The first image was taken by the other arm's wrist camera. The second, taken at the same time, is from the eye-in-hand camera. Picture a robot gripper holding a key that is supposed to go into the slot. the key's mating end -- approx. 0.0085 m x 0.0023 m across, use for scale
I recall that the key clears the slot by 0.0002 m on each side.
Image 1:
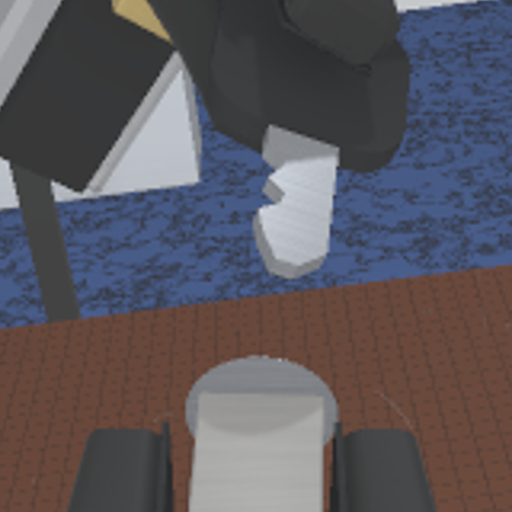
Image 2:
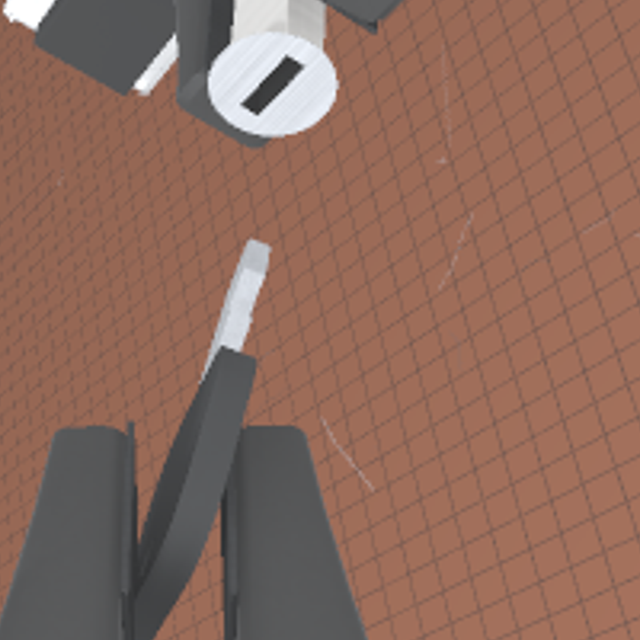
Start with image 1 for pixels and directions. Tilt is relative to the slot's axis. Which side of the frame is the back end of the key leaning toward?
Right

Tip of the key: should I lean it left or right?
Right.

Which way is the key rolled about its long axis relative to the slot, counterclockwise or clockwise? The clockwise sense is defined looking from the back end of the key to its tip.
Counterclockwise

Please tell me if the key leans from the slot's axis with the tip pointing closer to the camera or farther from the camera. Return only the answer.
Farther

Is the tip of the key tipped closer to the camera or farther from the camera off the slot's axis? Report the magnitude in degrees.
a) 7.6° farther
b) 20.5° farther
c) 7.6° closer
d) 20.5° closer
a

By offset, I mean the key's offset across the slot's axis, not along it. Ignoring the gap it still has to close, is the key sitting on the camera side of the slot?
No

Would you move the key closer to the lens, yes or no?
Yes

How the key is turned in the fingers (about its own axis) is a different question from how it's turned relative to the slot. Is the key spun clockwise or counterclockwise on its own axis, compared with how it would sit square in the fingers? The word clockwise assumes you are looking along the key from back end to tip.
Clockwise

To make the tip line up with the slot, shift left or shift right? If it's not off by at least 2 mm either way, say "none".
none

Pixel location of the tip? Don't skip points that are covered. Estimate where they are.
[283, 269]

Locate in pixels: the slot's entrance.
[261, 415]

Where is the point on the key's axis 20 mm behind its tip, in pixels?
[300, 144]

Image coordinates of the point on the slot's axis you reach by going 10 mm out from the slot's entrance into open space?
[265, 346]

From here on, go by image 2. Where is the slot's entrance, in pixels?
[272, 86]

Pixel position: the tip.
[256, 250]

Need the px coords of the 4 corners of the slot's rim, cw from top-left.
[286, 54], [305, 66], [258, 116], [239, 105]

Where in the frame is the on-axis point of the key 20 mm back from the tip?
[212, 396]

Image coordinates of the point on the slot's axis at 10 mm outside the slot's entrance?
[267, 148]

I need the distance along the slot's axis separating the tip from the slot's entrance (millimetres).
23.5

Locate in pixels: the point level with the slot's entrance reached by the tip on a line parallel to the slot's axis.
[268, 97]

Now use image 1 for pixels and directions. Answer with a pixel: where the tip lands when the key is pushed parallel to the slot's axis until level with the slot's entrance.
[277, 421]
